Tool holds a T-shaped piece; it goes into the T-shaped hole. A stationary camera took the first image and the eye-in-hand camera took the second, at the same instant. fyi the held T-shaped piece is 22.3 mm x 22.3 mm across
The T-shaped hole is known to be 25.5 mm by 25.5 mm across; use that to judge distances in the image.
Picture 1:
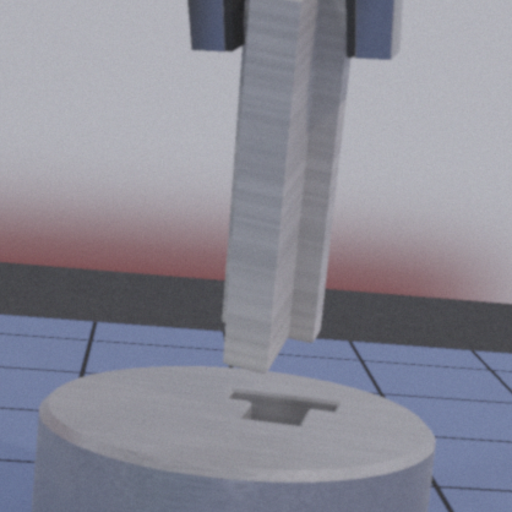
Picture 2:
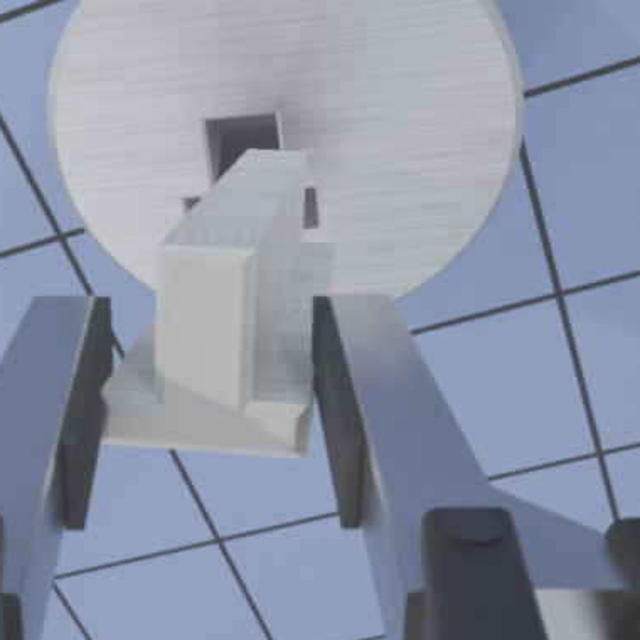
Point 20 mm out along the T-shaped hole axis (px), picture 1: (286, 323)
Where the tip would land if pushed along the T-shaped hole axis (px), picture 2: (276, 174)
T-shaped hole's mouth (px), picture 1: (277, 407)
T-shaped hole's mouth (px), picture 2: (247, 178)
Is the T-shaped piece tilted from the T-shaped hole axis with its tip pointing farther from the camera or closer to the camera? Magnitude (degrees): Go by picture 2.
Farther, 20°
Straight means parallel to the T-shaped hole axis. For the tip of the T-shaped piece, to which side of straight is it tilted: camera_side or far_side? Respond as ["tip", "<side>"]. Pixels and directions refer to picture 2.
["tip", "far_side"]
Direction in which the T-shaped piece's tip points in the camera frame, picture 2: [0.14, -0.22, 0.97]
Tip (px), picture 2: (275, 211)
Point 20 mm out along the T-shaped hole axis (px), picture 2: (244, 232)
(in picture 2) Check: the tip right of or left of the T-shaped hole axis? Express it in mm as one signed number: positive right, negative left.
5
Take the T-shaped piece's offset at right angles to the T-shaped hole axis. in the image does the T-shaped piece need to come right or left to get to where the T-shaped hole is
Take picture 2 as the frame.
left
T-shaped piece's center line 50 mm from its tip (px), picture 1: (277, 151)
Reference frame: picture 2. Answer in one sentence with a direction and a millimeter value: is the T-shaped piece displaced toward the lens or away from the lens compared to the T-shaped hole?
It is displaced 1 mm toward the lens.
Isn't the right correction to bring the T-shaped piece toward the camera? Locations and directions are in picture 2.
No
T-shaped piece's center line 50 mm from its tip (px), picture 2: (244, 272)
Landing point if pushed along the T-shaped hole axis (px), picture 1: (254, 405)
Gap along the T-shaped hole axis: 14 mm
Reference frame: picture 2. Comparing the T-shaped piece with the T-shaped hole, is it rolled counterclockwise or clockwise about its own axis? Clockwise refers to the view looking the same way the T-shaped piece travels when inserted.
Clockwise
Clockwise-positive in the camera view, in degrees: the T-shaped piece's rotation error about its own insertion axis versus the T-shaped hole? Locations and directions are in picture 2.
7°
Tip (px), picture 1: (260, 347)
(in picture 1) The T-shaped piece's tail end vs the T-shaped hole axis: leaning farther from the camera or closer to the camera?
Closer
